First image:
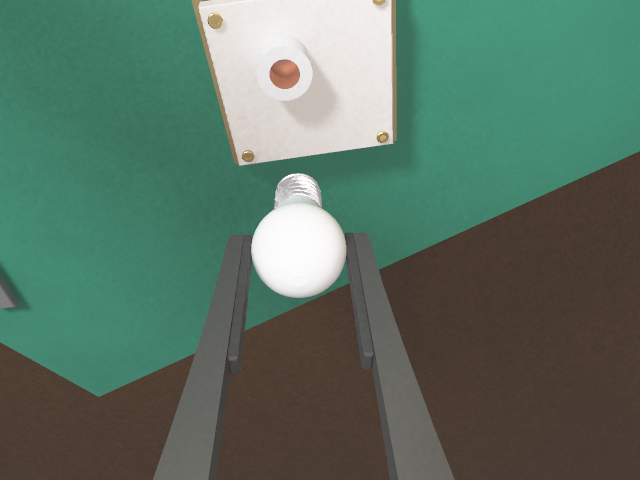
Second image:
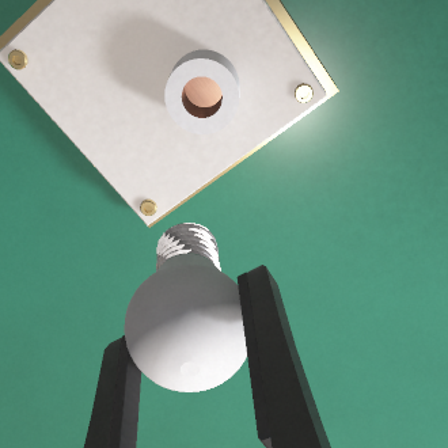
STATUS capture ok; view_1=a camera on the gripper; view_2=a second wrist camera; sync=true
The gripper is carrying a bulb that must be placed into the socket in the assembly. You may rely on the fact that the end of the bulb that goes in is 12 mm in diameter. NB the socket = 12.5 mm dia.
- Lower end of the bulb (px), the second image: [187, 248]
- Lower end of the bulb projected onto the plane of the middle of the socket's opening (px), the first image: [285, 61]
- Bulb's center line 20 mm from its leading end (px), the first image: [298, 236]
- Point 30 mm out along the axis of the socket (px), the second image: [195, 127]
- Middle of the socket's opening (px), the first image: [284, 74]
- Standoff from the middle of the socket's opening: 90.4 mm
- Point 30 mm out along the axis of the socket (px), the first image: [287, 107]
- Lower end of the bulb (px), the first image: [297, 192]
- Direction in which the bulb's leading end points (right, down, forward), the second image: [-0.05, -0.59, 0.81]
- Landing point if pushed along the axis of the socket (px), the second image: [210, 113]
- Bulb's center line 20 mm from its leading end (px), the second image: [188, 308]
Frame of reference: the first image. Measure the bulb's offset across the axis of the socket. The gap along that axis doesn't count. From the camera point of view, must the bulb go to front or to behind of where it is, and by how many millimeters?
To behind, 5.4 mm
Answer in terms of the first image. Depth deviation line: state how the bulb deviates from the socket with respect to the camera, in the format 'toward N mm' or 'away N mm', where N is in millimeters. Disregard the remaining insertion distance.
toward 5.4 mm
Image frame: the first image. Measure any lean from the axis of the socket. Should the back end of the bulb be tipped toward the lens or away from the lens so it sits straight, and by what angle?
Away from the lens, 5°
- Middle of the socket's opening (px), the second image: [201, 97]
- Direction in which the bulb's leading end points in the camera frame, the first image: [-0.05, -0.59, 0.81]
